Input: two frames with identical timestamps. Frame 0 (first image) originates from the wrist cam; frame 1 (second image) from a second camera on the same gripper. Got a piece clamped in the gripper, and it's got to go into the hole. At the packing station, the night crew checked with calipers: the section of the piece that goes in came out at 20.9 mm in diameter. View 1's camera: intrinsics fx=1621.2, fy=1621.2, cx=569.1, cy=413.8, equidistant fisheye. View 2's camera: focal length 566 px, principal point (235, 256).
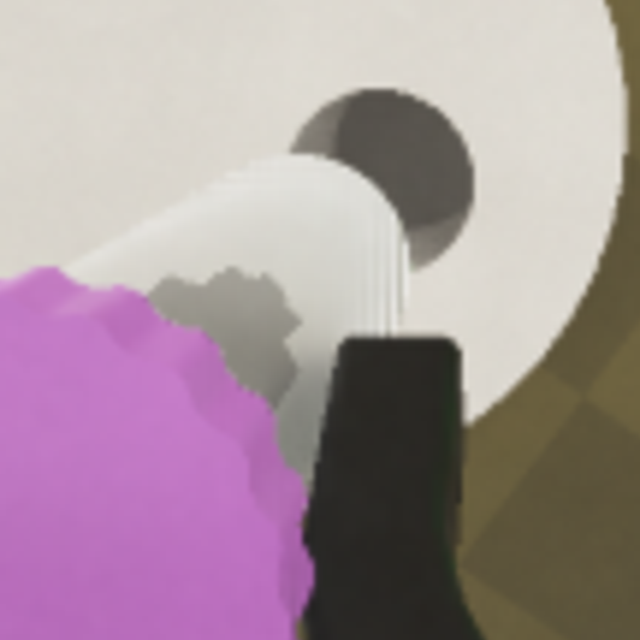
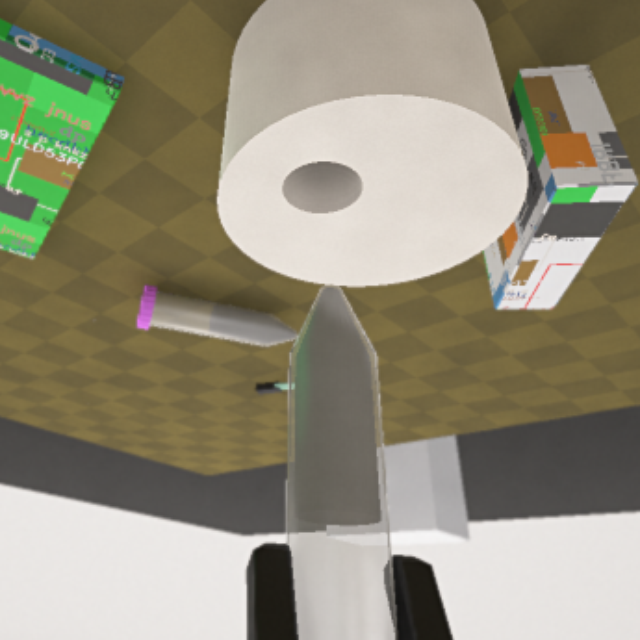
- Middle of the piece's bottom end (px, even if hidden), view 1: (325, 237)

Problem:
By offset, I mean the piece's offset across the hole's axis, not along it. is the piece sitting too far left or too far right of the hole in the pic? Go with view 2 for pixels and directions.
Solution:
too far right

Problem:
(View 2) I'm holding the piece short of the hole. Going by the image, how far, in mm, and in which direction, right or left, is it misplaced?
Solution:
1.6 mm, right
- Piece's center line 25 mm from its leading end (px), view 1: (283, 281)
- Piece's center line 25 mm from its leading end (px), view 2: (333, 381)
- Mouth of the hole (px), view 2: (322, 188)

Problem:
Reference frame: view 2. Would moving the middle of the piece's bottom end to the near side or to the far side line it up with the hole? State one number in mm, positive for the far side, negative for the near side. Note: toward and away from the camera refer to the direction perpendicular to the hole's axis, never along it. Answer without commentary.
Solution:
+0.8
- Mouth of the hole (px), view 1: (378, 184)
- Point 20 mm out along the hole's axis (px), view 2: (323, 244)
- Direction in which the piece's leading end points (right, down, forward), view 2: [0.07, -0.83, 0.55]
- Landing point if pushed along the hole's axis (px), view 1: (367, 194)
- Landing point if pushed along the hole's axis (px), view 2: (327, 186)
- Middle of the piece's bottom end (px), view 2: (330, 289)
